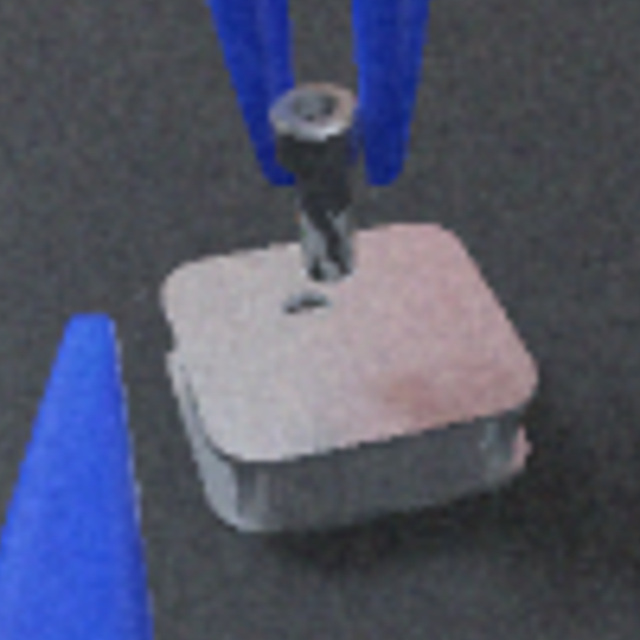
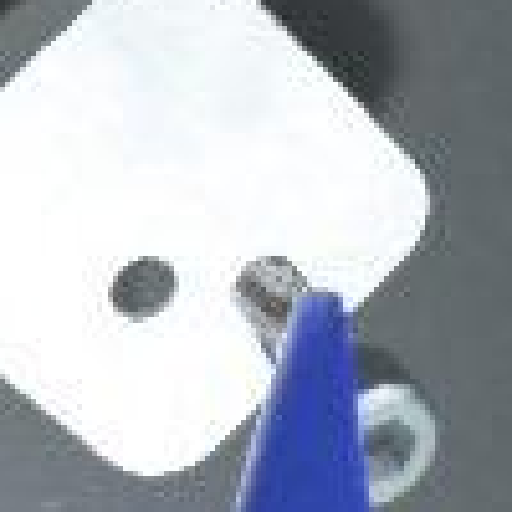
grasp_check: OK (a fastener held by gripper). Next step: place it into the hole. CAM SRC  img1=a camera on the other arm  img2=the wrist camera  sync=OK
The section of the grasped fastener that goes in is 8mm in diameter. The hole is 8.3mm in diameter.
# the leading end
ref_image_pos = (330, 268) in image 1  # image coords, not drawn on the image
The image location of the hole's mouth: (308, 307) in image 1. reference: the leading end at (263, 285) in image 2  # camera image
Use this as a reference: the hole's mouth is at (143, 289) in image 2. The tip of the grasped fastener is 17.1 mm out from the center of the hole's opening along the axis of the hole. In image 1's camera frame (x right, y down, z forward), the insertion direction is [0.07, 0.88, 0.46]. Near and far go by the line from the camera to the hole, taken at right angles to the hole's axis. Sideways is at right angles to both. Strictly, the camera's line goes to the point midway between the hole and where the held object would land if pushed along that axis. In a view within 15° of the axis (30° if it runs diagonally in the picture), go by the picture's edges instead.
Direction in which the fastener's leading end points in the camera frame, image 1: [0.15, 0.86, 0.49]
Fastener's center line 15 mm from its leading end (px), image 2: (319, 364)
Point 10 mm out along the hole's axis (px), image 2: (164, 333)
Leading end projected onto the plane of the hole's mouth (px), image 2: (219, 213)
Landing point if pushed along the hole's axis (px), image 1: (330, 355)
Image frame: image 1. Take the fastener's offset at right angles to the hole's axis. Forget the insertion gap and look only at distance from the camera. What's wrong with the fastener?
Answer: Too close to the camera.
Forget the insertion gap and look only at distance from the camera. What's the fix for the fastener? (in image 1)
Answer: Move it away from the camera.
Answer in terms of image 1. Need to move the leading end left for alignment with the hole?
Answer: Yes
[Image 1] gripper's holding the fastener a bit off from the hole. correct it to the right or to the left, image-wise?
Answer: to the left
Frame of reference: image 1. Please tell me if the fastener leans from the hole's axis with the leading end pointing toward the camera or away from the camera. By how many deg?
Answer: 2.5° away
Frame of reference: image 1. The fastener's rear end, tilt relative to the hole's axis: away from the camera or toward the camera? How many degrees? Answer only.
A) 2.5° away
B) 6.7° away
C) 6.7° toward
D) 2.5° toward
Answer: D
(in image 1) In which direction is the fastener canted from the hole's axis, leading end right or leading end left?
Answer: Right
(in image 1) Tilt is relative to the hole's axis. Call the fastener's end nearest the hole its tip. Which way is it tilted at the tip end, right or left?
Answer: right
